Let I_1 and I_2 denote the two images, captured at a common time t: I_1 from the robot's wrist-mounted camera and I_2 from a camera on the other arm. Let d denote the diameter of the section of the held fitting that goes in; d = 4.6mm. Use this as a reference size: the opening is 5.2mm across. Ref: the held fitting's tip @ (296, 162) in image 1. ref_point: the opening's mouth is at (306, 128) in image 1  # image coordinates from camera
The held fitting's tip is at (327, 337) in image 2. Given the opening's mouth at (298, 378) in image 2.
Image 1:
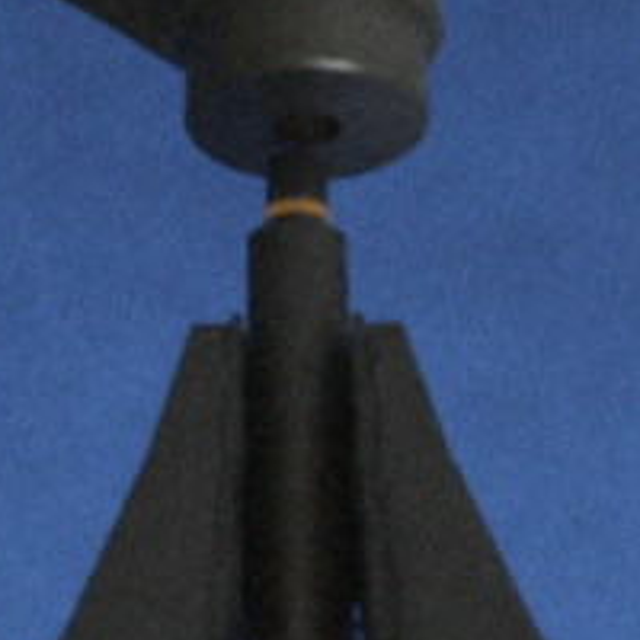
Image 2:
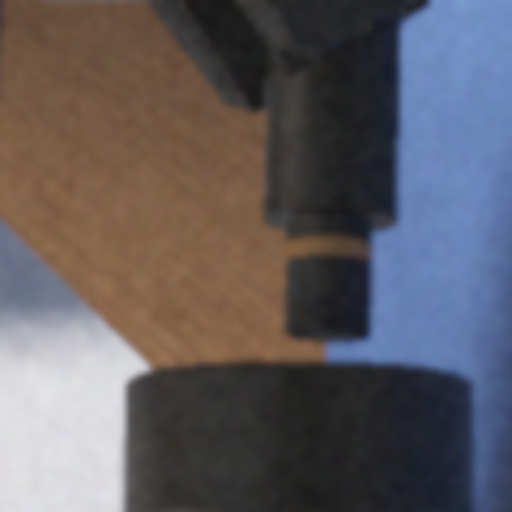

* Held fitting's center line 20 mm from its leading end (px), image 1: (298, 437)
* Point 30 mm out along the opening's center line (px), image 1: (313, 557)
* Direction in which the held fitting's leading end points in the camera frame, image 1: [0.00, -0.87, 0.50]
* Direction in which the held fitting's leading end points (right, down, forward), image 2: [-0.03, 0.98, -0.20]
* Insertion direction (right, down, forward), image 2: [0.00, 0.98, -0.19]
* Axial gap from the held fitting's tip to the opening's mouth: 2.1 mm
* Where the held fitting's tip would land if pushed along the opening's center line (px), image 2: (327, 378)
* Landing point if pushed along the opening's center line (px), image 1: (295, 137)
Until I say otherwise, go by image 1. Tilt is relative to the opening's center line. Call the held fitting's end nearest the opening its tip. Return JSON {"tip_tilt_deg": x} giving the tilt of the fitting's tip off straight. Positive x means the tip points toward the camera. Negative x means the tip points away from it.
{"tip_tilt_deg": 2}
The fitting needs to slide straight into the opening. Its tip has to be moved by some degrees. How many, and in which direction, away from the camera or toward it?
2 degrees, away from the camera.
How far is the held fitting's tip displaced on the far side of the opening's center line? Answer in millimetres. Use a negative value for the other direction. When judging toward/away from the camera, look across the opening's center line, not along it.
1.3
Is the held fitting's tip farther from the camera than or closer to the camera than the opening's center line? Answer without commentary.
Farther
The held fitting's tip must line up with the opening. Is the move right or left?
Right
